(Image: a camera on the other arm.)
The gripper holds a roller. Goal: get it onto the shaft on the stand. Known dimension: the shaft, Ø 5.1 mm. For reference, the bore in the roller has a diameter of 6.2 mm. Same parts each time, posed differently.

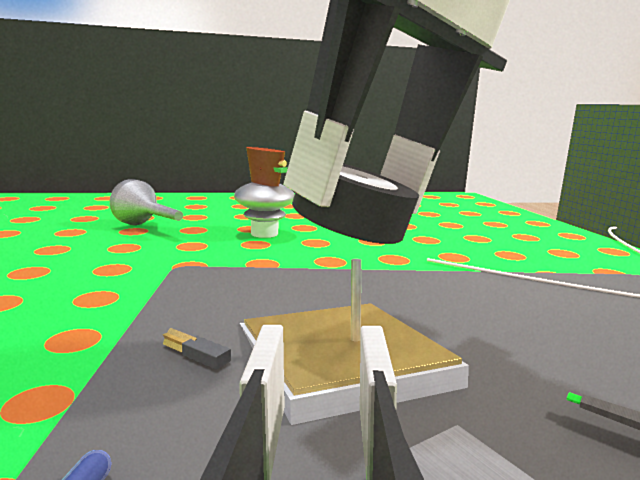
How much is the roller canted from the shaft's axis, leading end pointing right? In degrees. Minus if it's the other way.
-17
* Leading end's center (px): (347, 221)

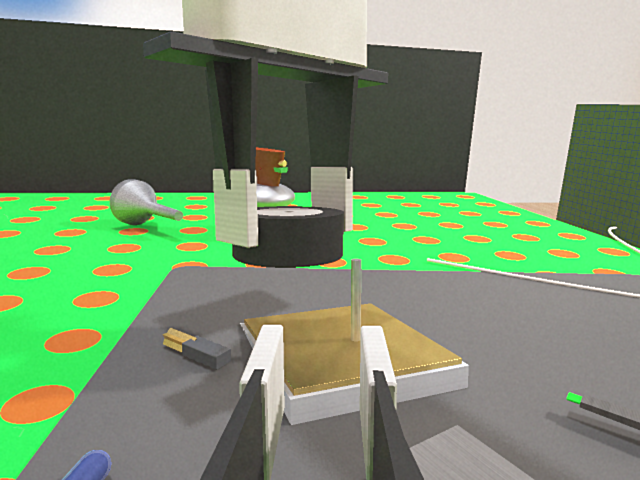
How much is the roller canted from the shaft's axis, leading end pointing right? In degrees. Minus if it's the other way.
0
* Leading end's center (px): (288, 255)

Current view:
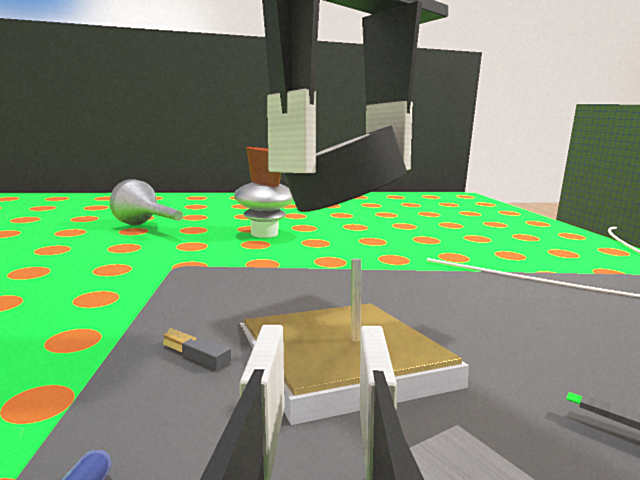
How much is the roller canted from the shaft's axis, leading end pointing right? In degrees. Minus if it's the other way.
+20
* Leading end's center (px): (351, 191)

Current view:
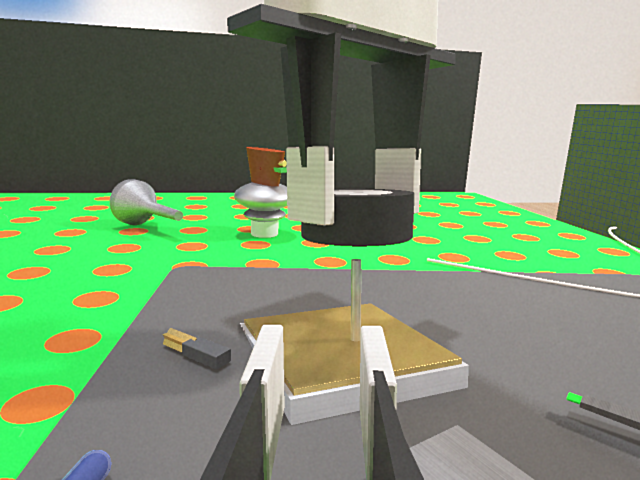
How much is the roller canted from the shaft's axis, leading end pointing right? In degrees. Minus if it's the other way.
0
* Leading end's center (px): (356, 237)

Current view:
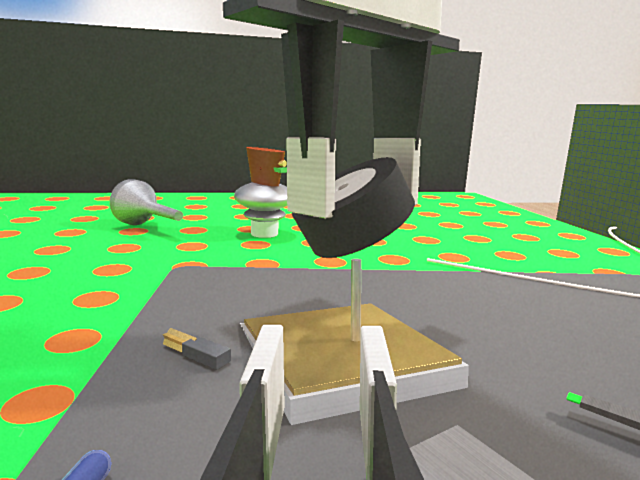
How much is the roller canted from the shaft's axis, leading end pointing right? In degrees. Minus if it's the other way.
+26
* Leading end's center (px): (363, 225)

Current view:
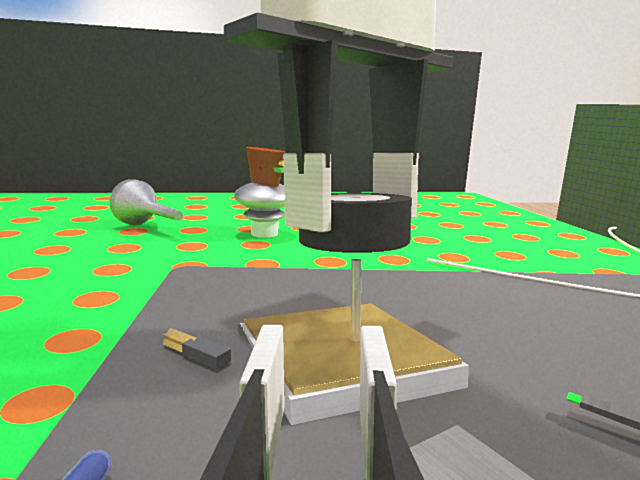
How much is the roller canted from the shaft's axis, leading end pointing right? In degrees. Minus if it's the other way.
0
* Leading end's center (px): (354, 241)

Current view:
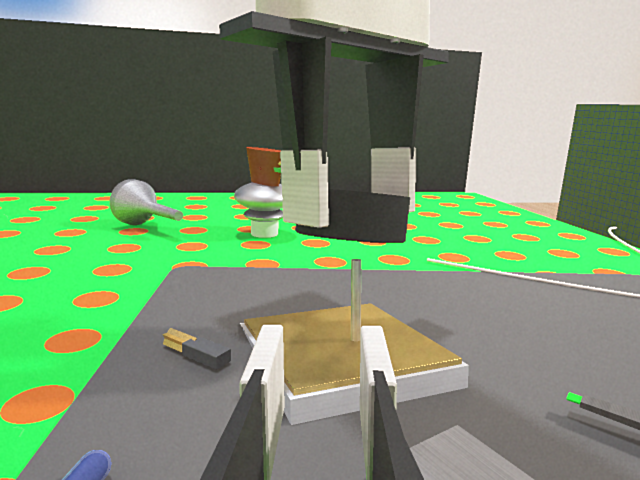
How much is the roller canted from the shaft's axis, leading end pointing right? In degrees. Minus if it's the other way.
-5
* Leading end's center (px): (349, 237)

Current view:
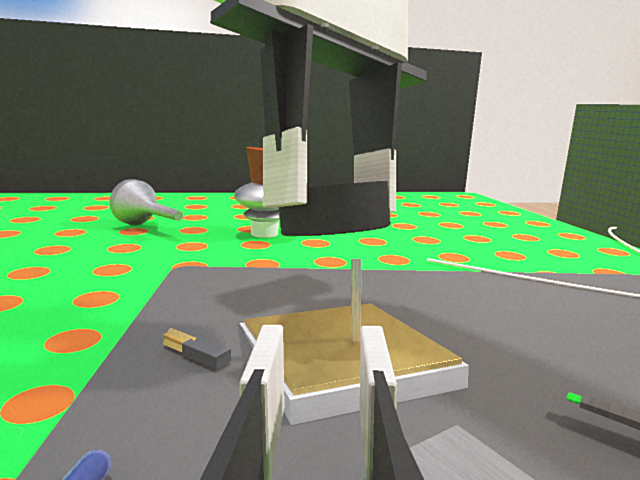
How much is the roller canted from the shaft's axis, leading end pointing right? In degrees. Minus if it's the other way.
+5
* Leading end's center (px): (335, 230)
